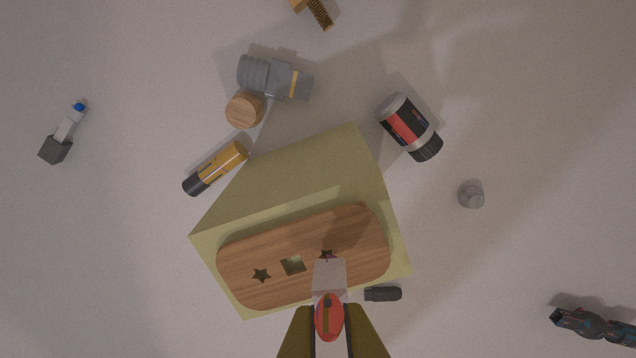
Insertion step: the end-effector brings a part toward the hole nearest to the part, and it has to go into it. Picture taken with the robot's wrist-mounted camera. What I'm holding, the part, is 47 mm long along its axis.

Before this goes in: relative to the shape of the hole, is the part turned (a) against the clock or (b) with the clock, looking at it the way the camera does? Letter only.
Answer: b
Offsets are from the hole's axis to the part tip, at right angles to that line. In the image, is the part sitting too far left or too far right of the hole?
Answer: Right
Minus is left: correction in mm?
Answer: -1.8 mm
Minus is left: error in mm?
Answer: 1.8 mm
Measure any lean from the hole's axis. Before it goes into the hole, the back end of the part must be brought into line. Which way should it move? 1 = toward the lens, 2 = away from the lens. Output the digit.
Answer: 2
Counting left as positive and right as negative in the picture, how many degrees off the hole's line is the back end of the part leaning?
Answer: 2°
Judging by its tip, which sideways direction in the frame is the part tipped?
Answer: Right
